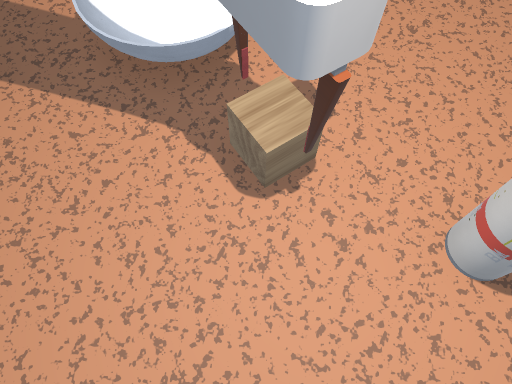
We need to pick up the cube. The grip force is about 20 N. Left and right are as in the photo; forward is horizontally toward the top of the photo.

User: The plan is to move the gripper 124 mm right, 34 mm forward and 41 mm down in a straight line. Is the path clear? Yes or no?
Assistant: Yes
